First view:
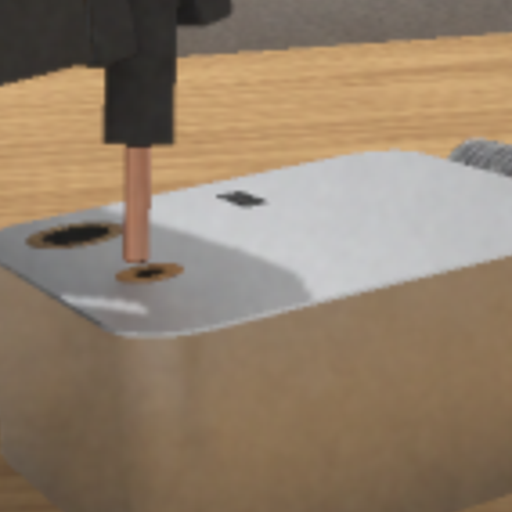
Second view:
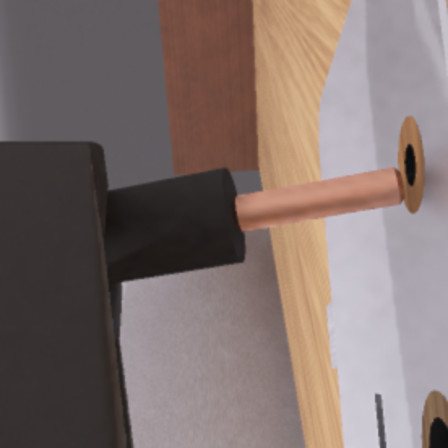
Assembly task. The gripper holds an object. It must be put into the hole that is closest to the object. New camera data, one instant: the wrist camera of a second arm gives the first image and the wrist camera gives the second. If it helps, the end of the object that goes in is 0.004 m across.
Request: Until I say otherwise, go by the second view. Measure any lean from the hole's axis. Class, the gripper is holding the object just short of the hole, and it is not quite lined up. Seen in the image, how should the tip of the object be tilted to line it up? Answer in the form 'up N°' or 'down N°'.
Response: down 7°

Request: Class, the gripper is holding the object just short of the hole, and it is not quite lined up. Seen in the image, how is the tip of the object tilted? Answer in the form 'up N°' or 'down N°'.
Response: up 7°

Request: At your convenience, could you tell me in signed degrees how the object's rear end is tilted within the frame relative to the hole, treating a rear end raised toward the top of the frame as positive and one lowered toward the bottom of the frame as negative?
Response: -7°

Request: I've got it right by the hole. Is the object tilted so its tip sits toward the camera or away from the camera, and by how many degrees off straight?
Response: Tip toward the camera, 9°

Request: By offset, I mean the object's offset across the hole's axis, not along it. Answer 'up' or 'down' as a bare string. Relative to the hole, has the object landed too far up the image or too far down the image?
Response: down

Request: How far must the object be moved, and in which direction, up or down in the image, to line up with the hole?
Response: 2.0 mm up

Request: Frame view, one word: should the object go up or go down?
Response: up

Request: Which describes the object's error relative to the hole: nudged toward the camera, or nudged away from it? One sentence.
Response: It's nudged toward the camera.
